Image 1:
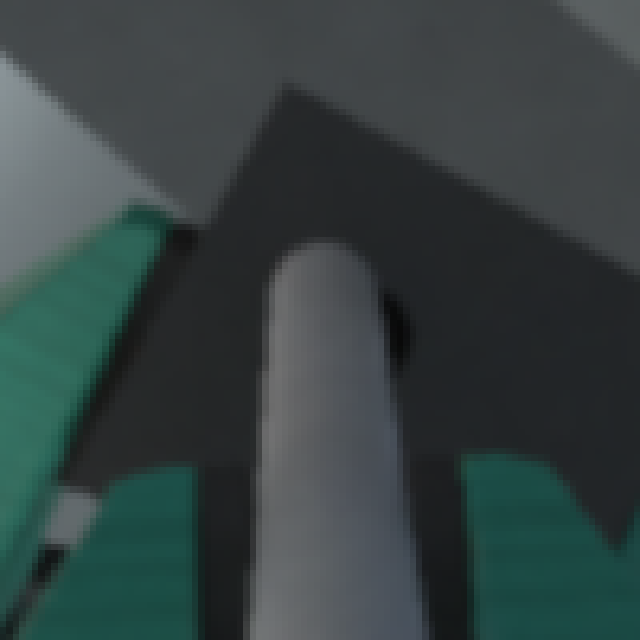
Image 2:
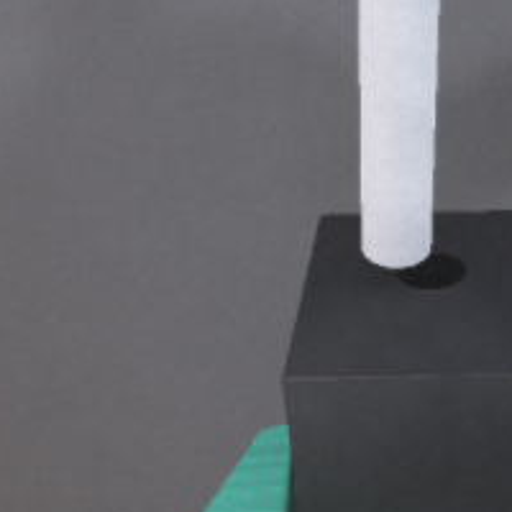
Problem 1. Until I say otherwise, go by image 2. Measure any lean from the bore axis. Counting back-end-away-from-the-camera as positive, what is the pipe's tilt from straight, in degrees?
-9 degrees
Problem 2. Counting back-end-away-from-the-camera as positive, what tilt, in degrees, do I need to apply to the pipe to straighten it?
9 degrees
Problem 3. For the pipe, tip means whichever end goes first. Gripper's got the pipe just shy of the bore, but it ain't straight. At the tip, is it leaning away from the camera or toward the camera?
Away
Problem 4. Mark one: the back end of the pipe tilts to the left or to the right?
right
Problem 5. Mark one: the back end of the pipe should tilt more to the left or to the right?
left
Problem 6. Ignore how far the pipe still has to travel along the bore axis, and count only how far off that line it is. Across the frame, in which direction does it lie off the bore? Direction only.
left
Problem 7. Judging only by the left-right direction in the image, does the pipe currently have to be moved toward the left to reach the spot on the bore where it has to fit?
No
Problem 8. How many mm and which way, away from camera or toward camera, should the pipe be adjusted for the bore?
1.4 mm toward the camera.
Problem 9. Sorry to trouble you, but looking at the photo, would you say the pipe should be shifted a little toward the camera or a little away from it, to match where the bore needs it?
toward
